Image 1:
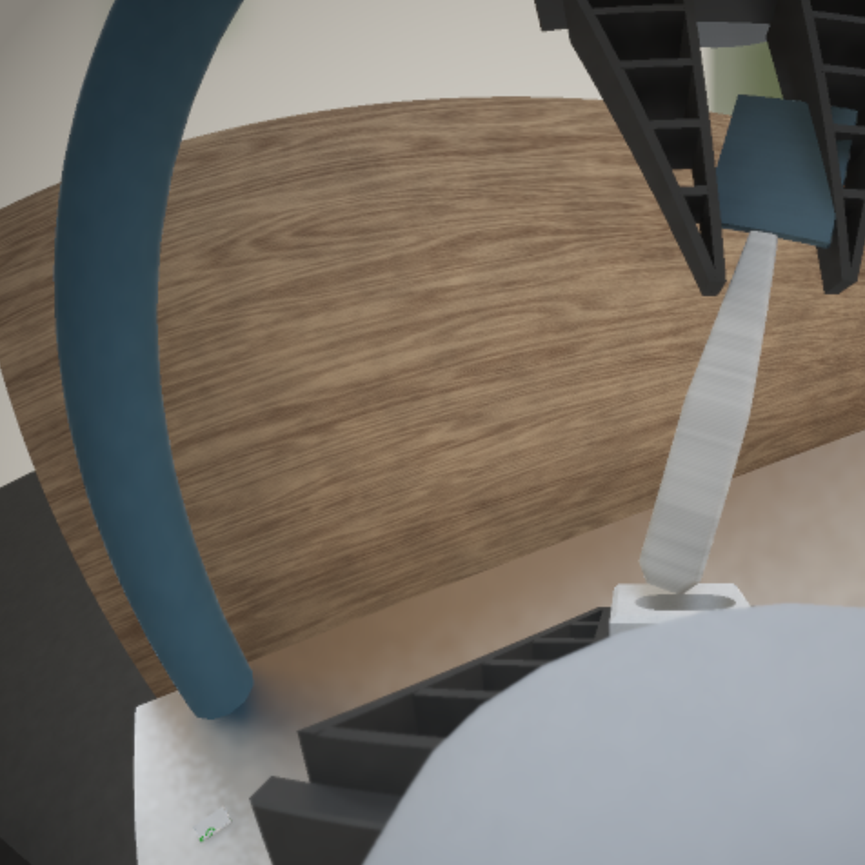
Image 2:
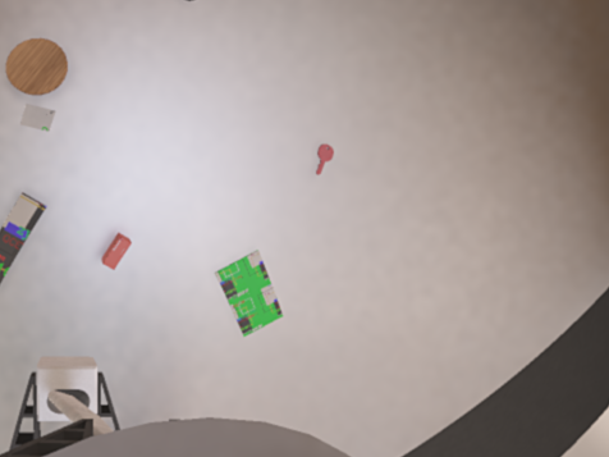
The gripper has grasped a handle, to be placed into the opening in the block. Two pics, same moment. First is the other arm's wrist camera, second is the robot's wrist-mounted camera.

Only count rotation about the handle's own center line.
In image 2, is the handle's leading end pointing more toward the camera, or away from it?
Away
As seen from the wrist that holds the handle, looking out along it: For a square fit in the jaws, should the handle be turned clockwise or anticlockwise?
Anticlockwise
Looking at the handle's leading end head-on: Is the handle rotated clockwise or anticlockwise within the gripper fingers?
Anticlockwise
